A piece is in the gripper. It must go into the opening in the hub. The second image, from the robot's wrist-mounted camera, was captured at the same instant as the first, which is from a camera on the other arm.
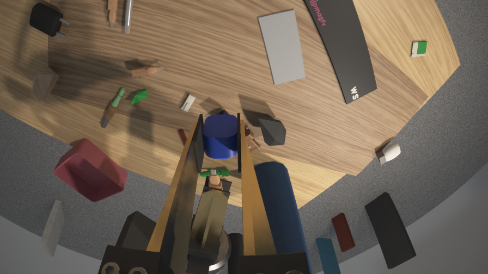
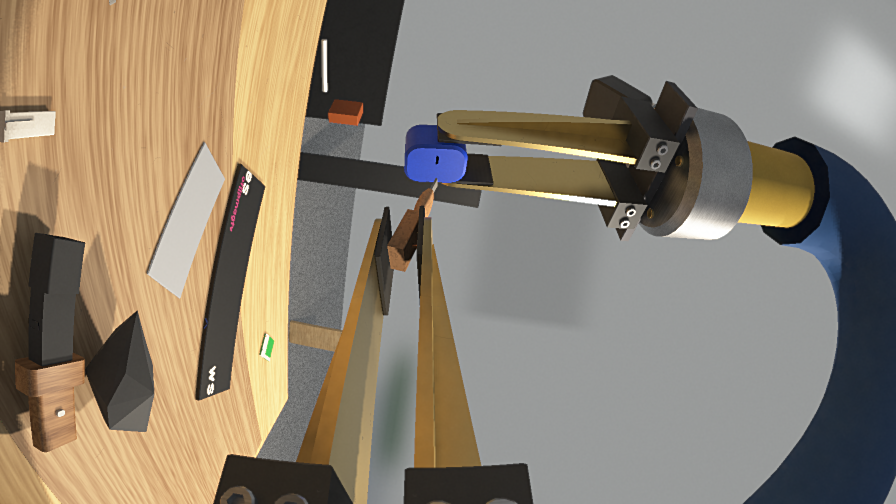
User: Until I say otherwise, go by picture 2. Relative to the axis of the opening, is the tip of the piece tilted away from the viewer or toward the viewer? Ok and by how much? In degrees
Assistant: away, 4°
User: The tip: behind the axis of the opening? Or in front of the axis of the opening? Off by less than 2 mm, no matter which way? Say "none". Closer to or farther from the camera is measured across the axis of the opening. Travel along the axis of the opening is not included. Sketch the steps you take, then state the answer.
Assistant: Picture 2: tip at [436, 182], opening at [437, 160]
Picture 1: tip at [212, 169], opening at [217, 147]
Let g be the gap along the axis, d the offset away from picture 2's camera, and s the offset to the right in picture 2
s ≈ -0.6 mm
In picture 2 it looks 8.0 mm out along the axis: 0.6 g + 0.8 d = 8.0
In picture 1 it looks -4.7 mm across the axis (right is positive): 0.97 d - 0.23 s = -4.7
Solving: g = 20.0 mm, d = -5.0 mm
Answer: in front
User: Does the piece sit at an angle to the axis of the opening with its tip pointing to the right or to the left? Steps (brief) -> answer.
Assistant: Tip at [436, 182]
30 mm back along its center line: [408, 236]
If it were straight, that would be at [439, 243]
The difference has a component of 31.2 px to the left
At about 3.18 px/mm, that's 31.2 / 3.18 = 9.8 mm
Its rear end leans asin(9.8 / 30) = 19° that way, so its tip points to the right
Answer: right
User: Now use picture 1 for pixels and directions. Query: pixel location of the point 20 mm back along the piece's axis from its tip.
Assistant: [214, 181]
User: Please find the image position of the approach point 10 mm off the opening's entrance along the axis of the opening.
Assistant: [218, 159]
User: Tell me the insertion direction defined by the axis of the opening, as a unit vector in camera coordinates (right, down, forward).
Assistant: [0.00, -0.82, -0.57]
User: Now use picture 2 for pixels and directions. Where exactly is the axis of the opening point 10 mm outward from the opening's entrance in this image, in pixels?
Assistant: [438, 175]
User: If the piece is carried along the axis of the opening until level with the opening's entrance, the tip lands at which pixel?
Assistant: [435, 150]
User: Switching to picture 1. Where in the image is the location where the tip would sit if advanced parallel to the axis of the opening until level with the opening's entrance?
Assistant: [209, 146]
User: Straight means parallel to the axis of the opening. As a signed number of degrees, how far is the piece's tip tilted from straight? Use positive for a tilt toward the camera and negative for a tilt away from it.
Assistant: +19°
